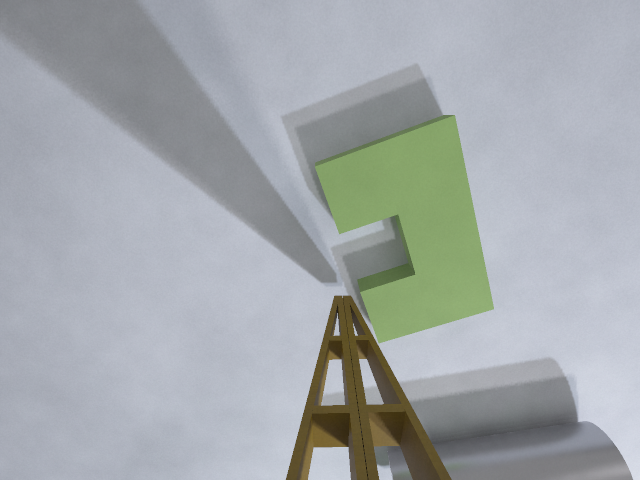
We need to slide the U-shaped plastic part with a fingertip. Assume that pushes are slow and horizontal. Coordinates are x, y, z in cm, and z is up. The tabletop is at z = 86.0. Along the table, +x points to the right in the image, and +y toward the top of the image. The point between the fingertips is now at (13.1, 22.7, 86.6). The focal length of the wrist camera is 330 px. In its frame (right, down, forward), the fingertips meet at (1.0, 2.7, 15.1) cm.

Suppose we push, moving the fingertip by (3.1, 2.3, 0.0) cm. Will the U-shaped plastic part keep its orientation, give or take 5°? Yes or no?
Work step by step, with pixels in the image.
The push goes from (342, 299) to (415, 252).
In the image, it goes mostly right.
The center of mass is at (414, 236).
The push's line passes below the center of mass.
Pushing right, below the center of mass, turns it counterclockwise.
Answer: No
